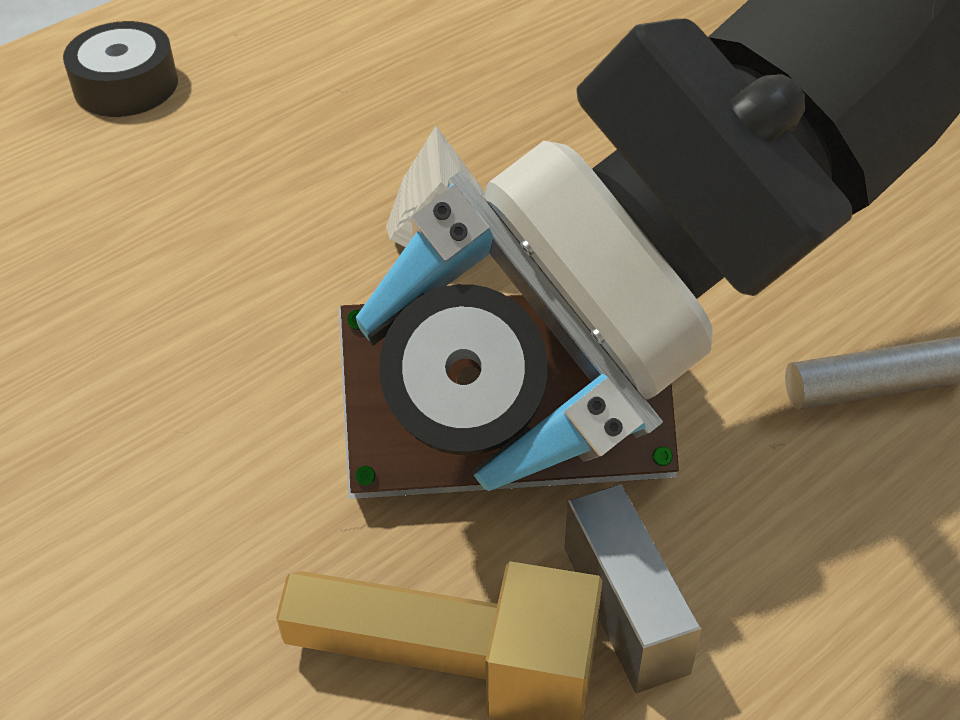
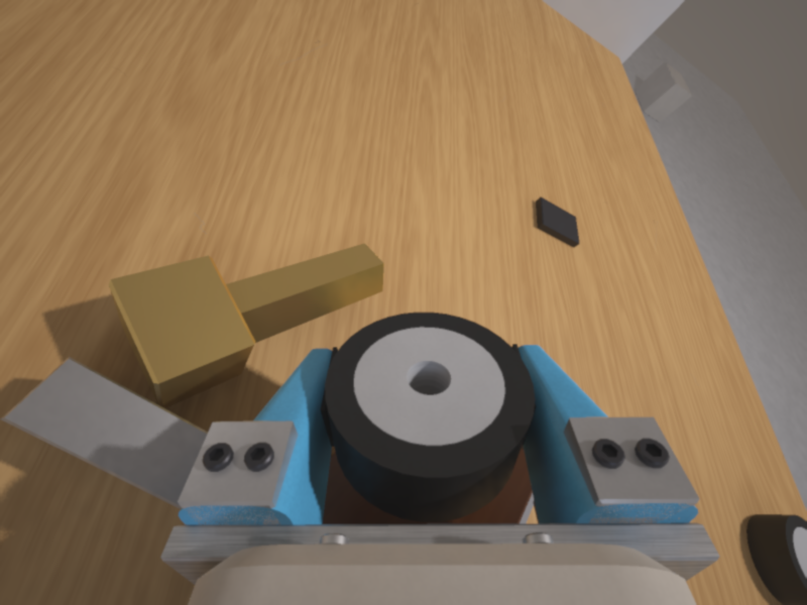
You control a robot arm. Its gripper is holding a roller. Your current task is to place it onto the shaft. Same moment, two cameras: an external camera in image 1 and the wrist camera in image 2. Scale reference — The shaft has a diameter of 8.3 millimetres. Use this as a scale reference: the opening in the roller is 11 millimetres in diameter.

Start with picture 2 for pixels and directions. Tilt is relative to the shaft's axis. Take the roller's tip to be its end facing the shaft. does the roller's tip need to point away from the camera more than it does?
yes

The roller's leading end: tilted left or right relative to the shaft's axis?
left

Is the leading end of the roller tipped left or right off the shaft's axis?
left

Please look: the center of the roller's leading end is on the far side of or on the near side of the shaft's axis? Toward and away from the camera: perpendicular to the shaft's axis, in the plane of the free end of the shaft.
far side

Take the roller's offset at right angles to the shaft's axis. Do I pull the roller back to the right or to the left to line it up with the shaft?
left

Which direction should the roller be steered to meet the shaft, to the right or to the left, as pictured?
It should be steered to the left.

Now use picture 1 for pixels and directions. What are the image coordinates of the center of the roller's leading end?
(465, 375)

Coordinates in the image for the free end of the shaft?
(469, 379)

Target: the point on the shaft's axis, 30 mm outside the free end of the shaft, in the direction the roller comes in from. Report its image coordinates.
(472, 368)

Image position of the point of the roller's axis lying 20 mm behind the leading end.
(463, 367)

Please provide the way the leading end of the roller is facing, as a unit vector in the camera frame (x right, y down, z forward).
[0.02, 0.14, 0.99]

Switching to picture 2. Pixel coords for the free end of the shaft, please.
(420, 440)

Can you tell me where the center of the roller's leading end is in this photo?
(424, 427)

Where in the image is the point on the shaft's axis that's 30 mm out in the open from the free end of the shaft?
(419, 372)

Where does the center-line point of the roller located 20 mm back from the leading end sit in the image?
(428, 380)

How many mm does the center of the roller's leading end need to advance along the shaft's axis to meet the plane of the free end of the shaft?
5.3 mm

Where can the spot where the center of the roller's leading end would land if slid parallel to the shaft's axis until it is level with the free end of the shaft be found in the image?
(424, 437)

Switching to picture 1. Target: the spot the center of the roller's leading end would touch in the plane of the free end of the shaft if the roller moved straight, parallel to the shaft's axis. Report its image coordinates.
(465, 377)
